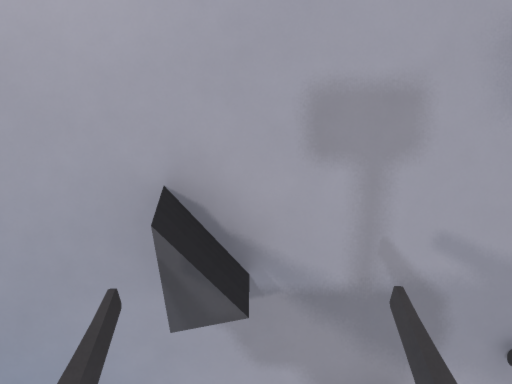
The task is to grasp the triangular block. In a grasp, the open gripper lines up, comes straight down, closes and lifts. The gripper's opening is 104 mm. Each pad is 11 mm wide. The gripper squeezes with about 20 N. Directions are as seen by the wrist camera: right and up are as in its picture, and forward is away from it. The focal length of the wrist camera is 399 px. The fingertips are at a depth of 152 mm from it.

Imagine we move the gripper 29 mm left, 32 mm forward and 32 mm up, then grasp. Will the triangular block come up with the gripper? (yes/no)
yes
